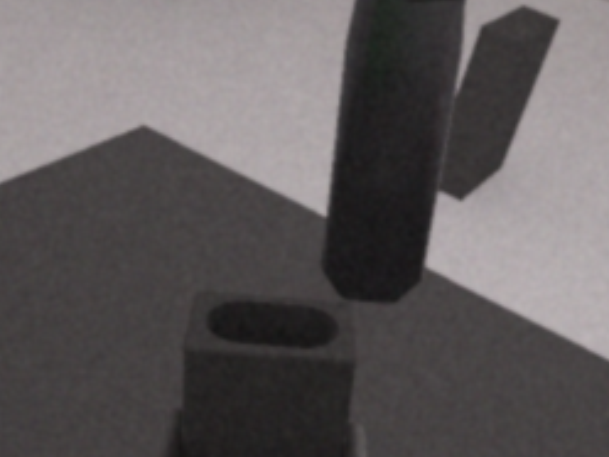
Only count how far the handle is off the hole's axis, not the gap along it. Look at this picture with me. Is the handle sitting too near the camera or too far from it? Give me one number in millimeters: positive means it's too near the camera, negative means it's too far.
+6.3 mm
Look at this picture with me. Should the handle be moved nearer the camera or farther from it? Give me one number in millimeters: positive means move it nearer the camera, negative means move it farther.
-6.3 mm
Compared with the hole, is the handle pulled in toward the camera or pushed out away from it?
Pulled in
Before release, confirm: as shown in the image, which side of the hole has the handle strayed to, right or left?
Right
